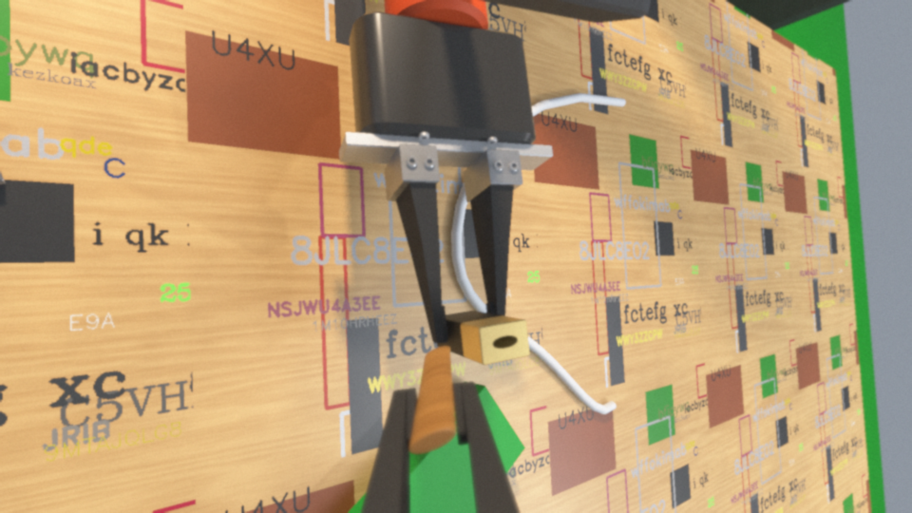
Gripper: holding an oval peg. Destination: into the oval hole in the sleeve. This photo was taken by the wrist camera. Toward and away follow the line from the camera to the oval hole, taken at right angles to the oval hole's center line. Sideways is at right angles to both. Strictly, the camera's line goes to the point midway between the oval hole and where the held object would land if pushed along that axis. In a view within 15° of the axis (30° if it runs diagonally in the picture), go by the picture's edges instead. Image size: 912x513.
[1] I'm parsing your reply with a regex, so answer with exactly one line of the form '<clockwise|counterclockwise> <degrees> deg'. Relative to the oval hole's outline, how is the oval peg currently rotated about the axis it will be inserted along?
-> counterclockwise 17 deg

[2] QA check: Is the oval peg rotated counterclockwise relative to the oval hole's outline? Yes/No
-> Yes

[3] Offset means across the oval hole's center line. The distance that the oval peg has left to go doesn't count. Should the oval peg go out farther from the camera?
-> Yes

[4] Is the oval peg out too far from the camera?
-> No

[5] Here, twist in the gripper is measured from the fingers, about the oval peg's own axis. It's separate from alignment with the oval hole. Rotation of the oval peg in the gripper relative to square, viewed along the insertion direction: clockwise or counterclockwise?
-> Counterclockwise

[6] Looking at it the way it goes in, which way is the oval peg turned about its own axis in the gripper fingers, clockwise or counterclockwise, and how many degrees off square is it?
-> 17° counterclockwise

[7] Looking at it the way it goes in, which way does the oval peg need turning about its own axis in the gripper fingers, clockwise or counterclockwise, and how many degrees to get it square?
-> 17° clockwise

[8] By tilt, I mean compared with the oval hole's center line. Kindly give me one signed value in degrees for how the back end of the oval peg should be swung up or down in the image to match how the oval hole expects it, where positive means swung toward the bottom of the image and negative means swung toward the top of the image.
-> -10°

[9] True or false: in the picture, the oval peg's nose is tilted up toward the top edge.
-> True

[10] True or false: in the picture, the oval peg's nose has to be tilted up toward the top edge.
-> False

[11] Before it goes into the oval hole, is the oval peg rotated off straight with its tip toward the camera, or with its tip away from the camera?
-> It's rotated with its tip away from the camera.

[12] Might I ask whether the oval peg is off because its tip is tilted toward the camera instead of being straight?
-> No

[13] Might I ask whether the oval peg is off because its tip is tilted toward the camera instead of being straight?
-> No

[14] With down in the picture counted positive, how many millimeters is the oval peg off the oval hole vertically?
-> 12 mm

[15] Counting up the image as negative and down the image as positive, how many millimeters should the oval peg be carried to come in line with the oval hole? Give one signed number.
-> -12 mm

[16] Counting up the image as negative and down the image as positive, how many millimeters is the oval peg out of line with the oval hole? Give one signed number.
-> +12 mm
